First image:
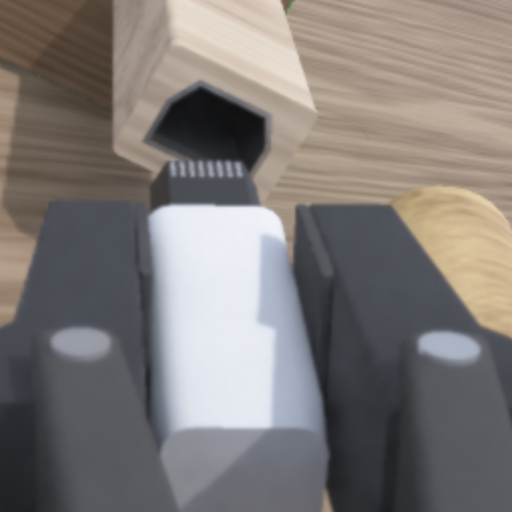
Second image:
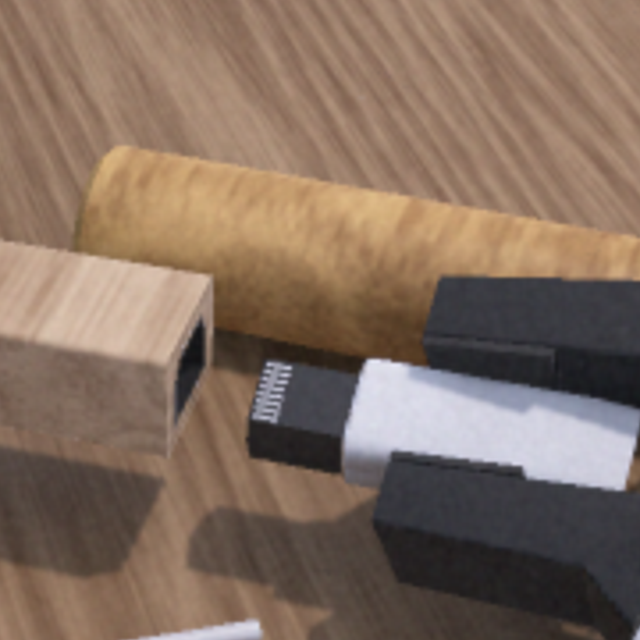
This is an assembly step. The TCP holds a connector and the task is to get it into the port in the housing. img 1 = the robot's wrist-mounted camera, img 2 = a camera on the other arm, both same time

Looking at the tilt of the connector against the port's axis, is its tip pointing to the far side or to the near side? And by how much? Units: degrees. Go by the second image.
near side, 1 deg

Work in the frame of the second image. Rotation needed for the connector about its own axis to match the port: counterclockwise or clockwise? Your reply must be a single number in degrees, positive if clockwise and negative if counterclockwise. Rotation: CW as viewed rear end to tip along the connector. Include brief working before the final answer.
Across its tip, its midline runs from [245, 444] to [270, 361]
Matched to the port, that would run from [245, 431] to [270, 374]
So it's rolled about 27° counterclockwise
Final answer: +27

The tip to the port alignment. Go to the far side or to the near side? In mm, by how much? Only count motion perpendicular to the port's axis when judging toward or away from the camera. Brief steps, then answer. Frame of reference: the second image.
The second image: tip at [258, 402], port at [190, 367]
The first image: tip at [202, 192], port at [214, 132]
Let g be the gap along the axis, d the offset away from the second image's camera, and s the offset downward in the second image
s ≈ 3.1 mm
In the second image it looks 10.2 mm out along the axis: 0.97 g + 0.24 d = 10.2
In the first image it looks 6.9 mm out along the axis: 0.44 g + 0.87 d + 0.21 s = 6.9
Solving: g = 10.0 mm, d = 2.1 mm
Final answer: near side, 2.1 mm
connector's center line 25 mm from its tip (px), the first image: [219, 313]
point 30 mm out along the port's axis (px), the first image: [234, 257]
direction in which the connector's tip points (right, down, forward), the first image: [-0.01, -0.40, 0.92]
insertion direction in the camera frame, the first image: [-0.01, -0.38, 0.93]
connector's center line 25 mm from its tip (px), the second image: [437, 436]
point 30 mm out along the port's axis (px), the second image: [403, 406]
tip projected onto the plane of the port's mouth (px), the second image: [189, 390]
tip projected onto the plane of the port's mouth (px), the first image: [198, 154]
